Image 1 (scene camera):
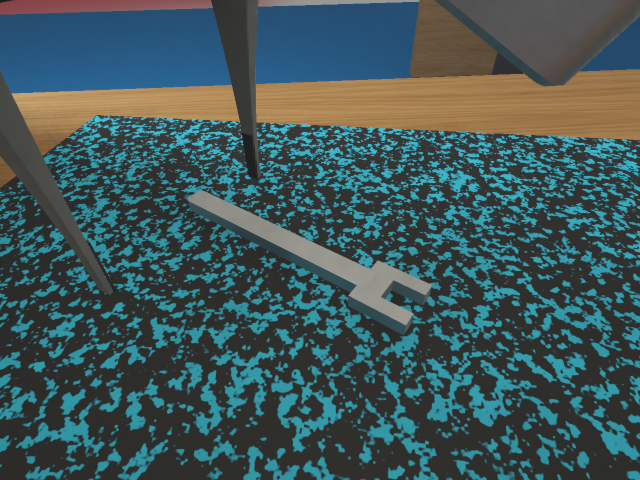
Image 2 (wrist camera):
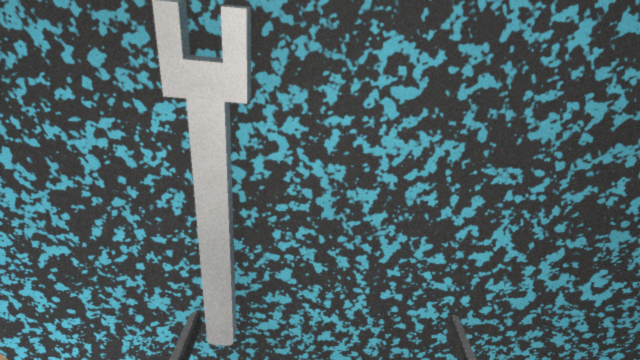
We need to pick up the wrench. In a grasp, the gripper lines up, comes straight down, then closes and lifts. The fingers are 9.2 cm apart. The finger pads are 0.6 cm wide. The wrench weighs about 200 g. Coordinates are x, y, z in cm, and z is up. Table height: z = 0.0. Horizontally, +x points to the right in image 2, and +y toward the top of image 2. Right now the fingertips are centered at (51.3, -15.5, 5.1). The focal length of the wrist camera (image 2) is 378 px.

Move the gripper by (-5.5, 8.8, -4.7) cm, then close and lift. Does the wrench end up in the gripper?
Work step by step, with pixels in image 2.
Open fingertips: (56, 52) and (300, 53)
Their height above the table: 0.4 cm
Way in: clear.
The fingers overlap it by 0.5 cm from their tips.
Width at the pads: 3.2 cm
Once gripped, the pads press on it head-on.
Weight: about 200 g
Center of mass: (214, 196), 6.2 cm horizontally from the middle of where it's gripped
The pads can hold that.
Answer: Yes
